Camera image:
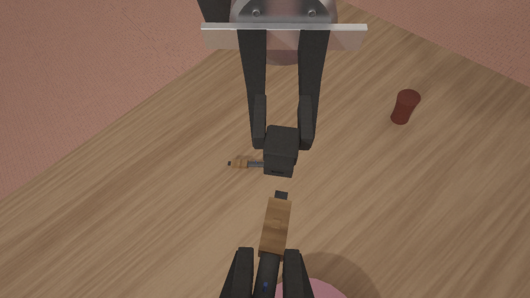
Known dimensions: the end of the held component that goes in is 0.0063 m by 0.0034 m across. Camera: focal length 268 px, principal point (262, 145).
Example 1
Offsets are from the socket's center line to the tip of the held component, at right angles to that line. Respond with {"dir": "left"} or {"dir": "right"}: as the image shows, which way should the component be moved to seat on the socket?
{"dir": "left"}
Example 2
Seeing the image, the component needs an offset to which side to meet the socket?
The left
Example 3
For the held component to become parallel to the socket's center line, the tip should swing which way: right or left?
Left
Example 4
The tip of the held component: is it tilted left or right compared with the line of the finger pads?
Right
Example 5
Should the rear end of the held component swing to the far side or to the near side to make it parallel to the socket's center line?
Far side
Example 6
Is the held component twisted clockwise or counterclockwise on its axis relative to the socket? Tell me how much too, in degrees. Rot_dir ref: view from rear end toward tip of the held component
Hard to tell from this view: somewhere between 30° clockwise and 7° counterclockwise. A closer look or another angle would help.
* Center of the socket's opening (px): (277, 172)
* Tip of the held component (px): (281, 192)
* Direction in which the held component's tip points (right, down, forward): [0.19, -0.75, 0.63]
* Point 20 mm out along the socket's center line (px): (272, 211)
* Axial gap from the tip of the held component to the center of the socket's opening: 10.6 mm
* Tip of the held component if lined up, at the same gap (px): (275, 192)
